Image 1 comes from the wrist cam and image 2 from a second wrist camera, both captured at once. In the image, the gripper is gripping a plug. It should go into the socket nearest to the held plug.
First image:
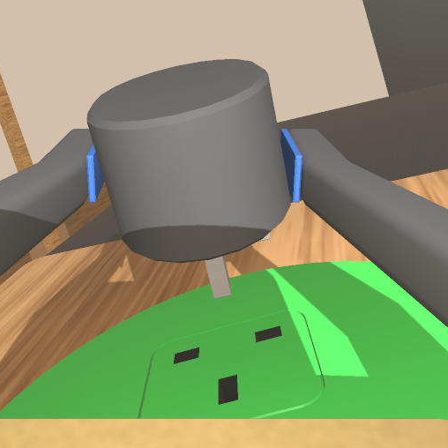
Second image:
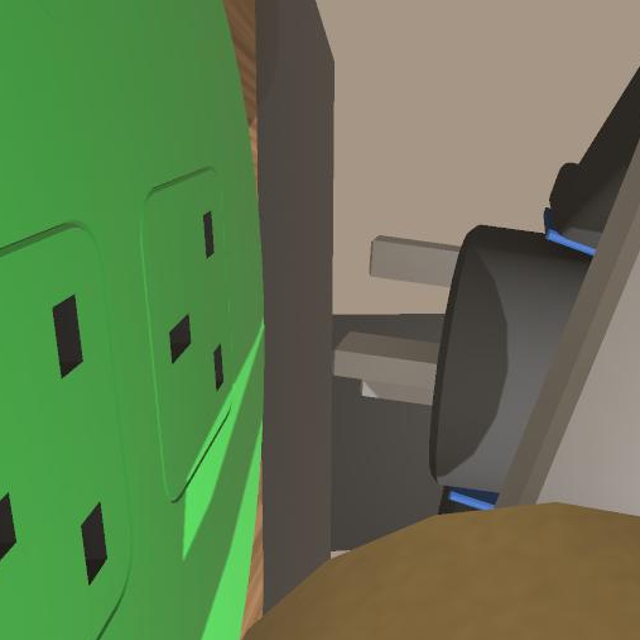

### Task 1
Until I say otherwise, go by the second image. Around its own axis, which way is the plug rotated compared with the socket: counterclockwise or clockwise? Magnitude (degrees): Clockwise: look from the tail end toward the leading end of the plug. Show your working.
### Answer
Across its leading end, its midline runs from [347, 414] to [358, 250]
Matched to the socket, that would run from [346, 415] to [359, 249]
So it's rolled about 2° counterclockwise
Answer: counterclockwise, 2°
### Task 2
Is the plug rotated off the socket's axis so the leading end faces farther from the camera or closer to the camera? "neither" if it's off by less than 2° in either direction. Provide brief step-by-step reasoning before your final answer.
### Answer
If it were straight, the plug would be seen about 85° from end-on
It's seen about 77° from end-on
Its tail end leans 85 - 77 = 8° closer to the camera, so its leading end points farther from the camera
Answer: farther
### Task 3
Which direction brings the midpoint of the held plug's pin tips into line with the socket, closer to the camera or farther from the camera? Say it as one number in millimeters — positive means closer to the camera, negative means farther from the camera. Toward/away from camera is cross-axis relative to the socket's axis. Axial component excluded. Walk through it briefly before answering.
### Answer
The second image: leading end at [352, 335], socket at [196, 320]
The first image: leading end at [219, 268], socket at [227, 368]
Let g be the gap along the axis, d the offset away from the second image's camera, and s the offset downward in the second image
s ≈ 2.4 mm
In the second image it looks 23.0 mm out along the axis: 0.96 g + 0.27 d = 23.0
In the first image it looks 5.8 mm across the axis (right is positive): 0.49 d + 0.87 s = 5.8
Solving: g = 21.8 mm, d = 7.6 mm
Answer: 7.6
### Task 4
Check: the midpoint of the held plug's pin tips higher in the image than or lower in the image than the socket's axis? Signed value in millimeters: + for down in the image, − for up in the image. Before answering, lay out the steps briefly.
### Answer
Leading end at [352, 335], socket at [196, 320]
Gap along the axis ≈ 21.7 mm
Pushed straight in, it lands at [210, 336]
Its miss has a component of 16.0 px down in the image
Scale that way ≈ 6.61 px/mm
Offset = 16.0 / 6.61 = 2.4 mm
Answer: 2.4
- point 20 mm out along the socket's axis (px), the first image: [202, 292]
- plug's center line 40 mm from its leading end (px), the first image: [183, 118]
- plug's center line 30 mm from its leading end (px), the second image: [537, 360]
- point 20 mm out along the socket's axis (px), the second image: [336, 319]
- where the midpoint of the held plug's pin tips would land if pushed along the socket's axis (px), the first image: [245, 347]
